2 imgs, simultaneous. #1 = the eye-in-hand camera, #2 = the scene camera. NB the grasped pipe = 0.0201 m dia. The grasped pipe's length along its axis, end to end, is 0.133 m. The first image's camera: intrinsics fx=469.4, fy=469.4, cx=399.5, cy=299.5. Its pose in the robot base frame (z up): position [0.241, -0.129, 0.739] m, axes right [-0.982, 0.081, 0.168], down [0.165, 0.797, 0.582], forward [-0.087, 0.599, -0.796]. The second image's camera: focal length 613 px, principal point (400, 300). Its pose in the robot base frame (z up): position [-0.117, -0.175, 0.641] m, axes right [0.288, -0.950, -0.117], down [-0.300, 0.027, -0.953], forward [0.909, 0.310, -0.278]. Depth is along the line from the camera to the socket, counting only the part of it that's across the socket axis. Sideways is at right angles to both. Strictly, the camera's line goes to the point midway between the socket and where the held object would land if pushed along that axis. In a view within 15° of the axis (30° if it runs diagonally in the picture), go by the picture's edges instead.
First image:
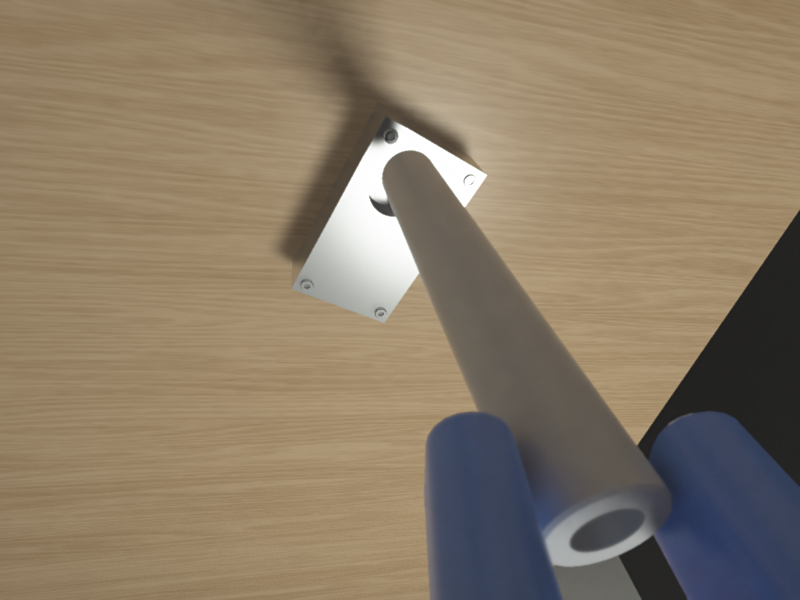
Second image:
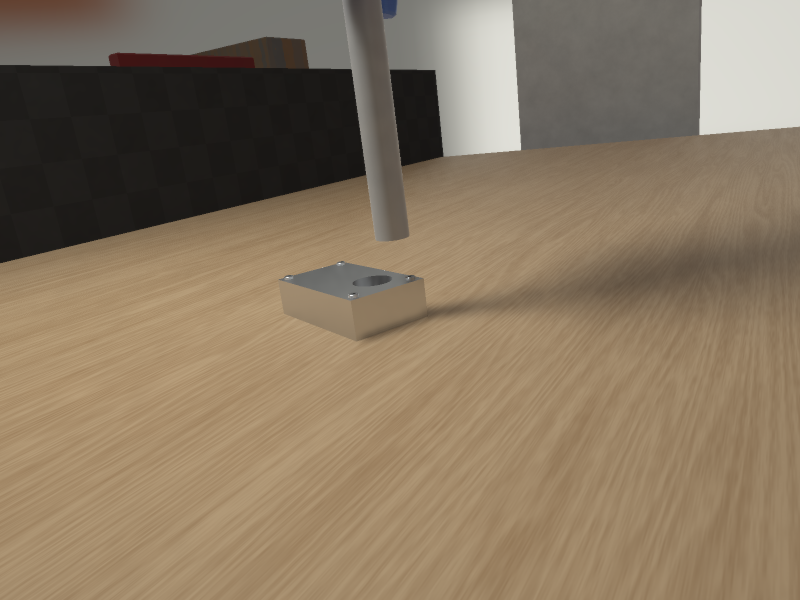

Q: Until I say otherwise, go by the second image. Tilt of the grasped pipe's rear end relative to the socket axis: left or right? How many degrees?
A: 0°

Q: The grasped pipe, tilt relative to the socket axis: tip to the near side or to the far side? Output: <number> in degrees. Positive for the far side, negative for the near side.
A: 1

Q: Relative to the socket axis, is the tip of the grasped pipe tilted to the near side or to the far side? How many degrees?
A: Far side, 1°

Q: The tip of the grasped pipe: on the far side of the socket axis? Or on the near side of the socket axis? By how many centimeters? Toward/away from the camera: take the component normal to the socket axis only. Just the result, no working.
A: Near side, 0.7 cm

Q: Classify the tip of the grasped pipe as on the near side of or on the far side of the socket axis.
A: Near side
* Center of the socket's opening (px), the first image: (396, 191)
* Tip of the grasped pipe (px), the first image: (408, 177)
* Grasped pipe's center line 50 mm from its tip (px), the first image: (445, 242)
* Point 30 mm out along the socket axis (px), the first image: (409, 223)
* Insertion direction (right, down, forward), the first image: [-0.17, -0.58, 0.80]
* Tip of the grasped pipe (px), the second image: (392, 237)
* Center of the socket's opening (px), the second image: (372, 280)
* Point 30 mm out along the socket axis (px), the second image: (365, 231)
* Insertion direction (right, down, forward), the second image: [0.12, 0.95, 0.28]
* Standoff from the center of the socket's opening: 2.6 cm
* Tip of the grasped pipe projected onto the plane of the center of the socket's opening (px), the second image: (397, 280)
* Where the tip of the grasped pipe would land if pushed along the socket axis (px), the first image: (396, 153)
